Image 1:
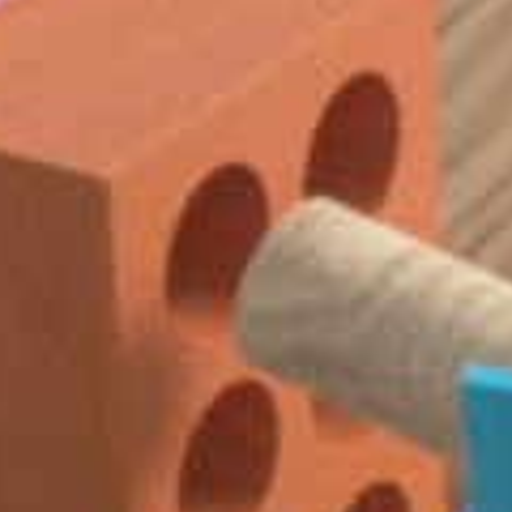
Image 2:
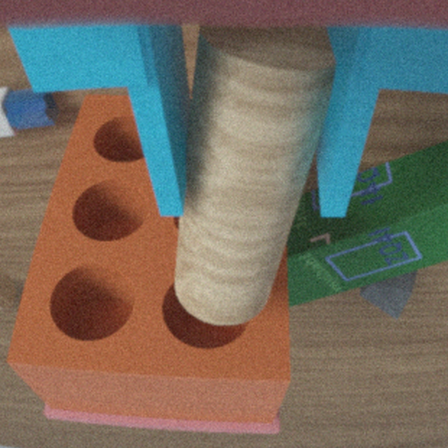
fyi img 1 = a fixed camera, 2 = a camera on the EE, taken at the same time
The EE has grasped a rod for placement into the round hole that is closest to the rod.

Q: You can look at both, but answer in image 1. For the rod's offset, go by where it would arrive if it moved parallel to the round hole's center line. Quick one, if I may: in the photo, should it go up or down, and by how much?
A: Up, 1.2 mm

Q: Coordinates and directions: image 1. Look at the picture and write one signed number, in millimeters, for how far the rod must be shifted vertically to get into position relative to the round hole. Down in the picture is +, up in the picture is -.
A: -1.2 mm

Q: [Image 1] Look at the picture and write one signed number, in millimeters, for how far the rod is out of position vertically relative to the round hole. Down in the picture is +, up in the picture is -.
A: +1.2 mm

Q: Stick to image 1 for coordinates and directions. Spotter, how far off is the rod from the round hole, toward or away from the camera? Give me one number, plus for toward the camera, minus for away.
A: +3.2 mm

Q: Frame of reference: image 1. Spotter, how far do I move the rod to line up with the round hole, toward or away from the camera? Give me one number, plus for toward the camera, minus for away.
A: -3.2 mm

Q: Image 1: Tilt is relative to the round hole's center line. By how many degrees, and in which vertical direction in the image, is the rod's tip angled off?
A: 8.4° up
